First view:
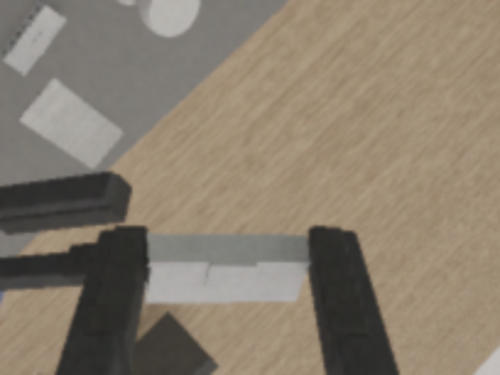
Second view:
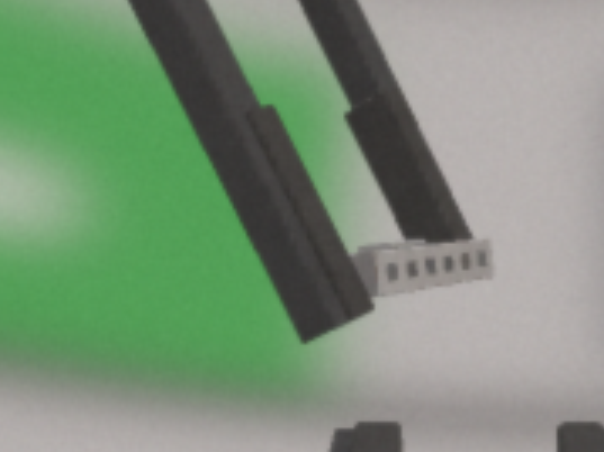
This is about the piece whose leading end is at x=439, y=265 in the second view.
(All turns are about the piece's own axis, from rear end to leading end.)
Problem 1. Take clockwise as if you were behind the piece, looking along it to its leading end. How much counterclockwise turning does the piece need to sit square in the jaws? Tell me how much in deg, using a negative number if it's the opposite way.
-8.4

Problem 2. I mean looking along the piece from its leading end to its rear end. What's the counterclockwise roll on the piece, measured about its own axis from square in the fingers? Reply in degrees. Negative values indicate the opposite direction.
-8.4

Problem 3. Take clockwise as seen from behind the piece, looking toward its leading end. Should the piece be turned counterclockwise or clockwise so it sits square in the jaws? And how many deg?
Clockwise, 8.4°

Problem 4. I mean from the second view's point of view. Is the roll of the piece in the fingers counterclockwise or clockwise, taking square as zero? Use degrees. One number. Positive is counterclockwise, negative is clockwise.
-8.4
